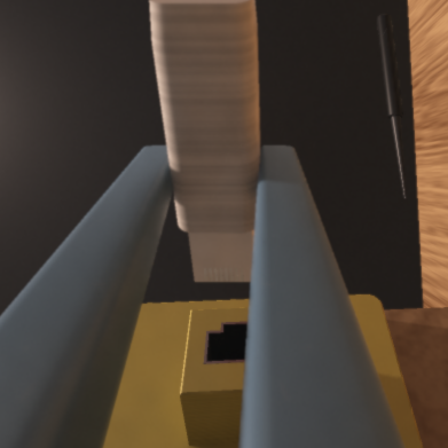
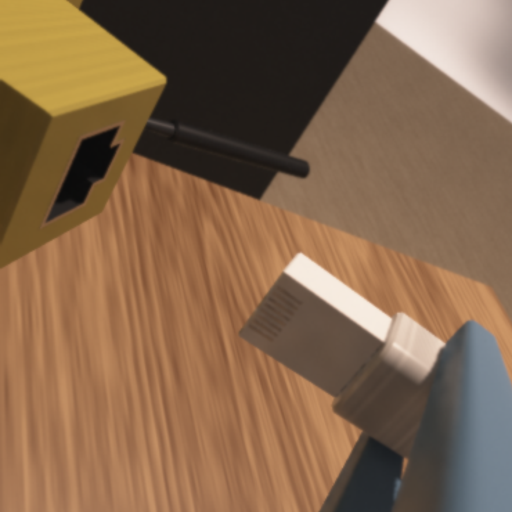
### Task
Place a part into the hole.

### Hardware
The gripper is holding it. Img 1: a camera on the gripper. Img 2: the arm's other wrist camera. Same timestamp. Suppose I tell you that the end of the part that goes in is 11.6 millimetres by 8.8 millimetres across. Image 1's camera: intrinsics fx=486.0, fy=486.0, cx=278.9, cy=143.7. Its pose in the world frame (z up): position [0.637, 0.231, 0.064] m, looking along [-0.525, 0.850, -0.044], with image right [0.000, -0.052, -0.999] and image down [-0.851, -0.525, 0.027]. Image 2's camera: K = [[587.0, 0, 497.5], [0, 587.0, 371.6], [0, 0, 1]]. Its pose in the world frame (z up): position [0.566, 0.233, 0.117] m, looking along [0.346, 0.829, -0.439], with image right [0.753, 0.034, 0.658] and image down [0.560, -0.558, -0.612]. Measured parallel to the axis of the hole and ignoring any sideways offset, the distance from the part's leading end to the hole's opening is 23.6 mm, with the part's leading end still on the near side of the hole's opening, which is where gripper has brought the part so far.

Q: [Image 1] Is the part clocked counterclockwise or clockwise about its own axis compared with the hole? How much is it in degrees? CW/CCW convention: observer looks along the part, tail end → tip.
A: Clockwise, 3 degrees
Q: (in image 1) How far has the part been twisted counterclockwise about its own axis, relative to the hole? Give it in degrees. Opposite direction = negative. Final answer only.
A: -3
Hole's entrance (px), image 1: (235, 345)
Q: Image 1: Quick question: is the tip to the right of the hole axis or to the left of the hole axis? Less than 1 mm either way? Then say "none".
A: none
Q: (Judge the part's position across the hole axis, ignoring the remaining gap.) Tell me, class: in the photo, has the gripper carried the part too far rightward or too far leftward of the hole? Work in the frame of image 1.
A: It has carried it too far leftward.
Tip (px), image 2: (268, 292)
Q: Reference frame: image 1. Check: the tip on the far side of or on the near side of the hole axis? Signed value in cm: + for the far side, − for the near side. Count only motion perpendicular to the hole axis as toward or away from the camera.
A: 0.04
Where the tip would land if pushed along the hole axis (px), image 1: (232, 344)
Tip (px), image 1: (226, 270)
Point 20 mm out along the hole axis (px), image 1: (230, 283)
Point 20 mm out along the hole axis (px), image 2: (239, 280)
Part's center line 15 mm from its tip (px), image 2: (364, 358)
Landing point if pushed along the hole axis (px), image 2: (86, 168)
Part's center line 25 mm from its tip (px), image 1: (217, 167)
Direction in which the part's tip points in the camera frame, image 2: [-0.75, -0.56, -0.35]
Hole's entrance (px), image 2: (82, 173)
